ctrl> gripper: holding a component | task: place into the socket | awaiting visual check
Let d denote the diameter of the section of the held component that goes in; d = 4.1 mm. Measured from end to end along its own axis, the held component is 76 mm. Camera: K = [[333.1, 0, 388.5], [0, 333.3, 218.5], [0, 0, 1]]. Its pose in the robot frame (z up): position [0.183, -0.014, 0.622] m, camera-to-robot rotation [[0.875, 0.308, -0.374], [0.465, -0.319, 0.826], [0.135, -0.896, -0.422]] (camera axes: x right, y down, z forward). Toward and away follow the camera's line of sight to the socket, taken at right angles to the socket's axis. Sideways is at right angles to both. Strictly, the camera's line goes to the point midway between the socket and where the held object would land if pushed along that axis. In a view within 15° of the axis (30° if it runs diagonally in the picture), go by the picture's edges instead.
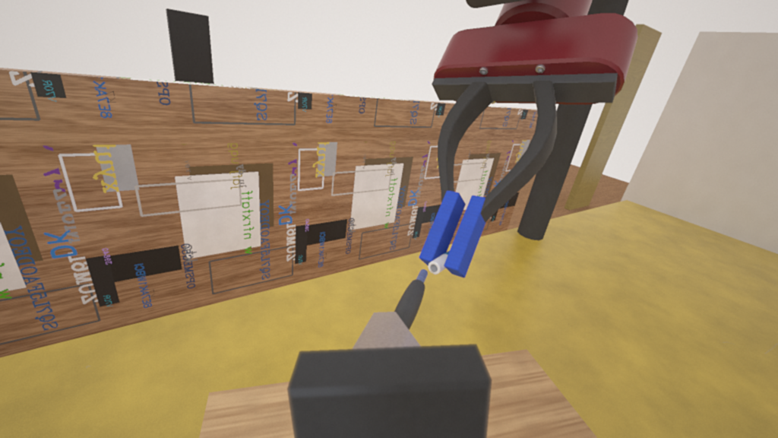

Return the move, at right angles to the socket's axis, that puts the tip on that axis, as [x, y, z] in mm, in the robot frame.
[-0.2, -0.1, -1.8]

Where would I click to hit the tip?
(423, 272)

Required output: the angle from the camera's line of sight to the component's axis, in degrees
33°

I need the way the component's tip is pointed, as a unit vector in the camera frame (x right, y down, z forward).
[0.32, -0.36, 0.88]

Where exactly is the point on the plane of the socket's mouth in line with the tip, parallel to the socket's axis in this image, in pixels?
(434, 265)

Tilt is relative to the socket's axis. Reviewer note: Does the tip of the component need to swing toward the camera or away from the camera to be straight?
The tip needs to swing 9° toward the camera.

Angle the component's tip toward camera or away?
toward

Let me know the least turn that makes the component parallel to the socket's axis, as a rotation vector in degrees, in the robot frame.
[-3, -1, -19]

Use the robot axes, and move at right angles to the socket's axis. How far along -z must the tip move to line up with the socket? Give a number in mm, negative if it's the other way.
1.8

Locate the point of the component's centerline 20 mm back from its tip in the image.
(413, 295)

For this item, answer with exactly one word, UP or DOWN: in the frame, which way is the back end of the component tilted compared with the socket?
DOWN

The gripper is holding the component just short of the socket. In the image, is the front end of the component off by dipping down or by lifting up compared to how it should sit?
up

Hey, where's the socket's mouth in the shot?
(433, 268)
